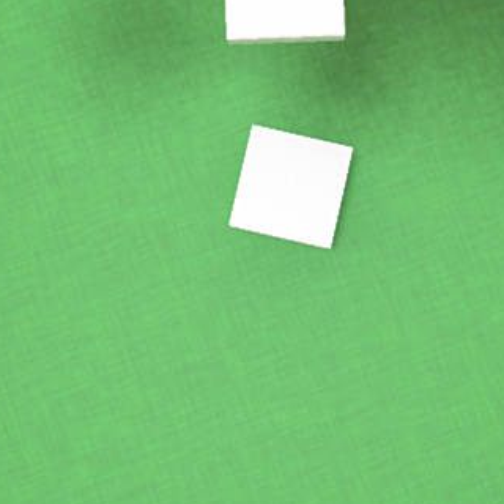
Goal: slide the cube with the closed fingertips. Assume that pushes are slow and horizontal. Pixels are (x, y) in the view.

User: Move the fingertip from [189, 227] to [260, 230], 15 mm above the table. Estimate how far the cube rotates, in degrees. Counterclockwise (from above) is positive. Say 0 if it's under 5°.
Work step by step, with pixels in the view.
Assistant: In the view, it goes mostly right.
The center of mass is at [292, 190].
The push's line passes below the center of mass.
Pushing right, below the center of mass, turns it counterclockwise.
Answer: 16
